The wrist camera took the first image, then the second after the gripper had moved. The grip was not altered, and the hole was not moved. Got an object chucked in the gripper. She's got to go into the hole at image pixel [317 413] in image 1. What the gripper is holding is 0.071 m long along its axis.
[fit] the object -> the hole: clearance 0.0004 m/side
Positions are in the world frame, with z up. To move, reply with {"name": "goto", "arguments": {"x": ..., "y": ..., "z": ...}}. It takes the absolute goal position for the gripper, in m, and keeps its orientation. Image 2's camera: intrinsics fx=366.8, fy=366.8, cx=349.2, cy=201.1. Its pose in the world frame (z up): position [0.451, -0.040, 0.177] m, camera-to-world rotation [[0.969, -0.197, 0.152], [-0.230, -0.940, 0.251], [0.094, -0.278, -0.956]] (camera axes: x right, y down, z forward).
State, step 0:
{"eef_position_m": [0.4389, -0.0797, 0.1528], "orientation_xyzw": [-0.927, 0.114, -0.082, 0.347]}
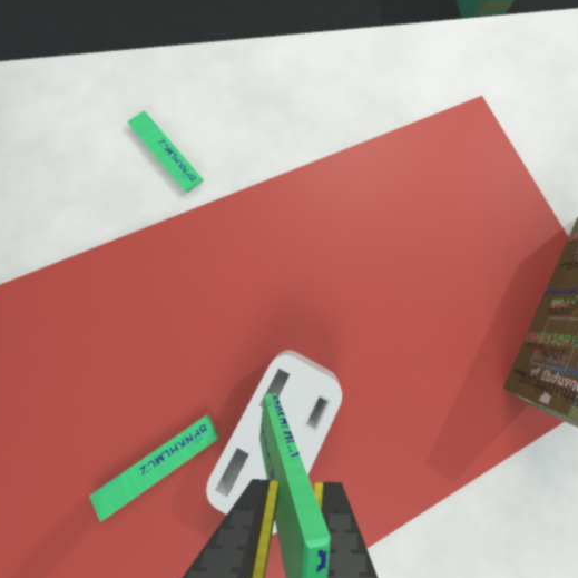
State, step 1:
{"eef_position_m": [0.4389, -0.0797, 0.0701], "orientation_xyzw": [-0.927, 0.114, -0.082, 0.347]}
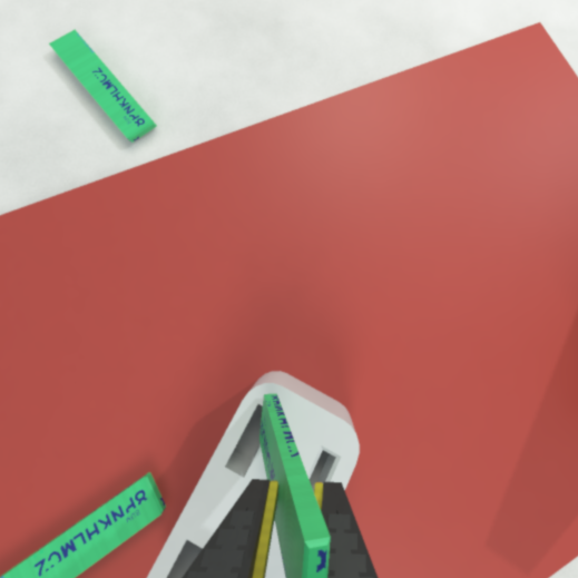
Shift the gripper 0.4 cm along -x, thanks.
{"name": "goto", "arguments": {"x": 0.4349, "y": -0.0797, "z": 0.0701}}
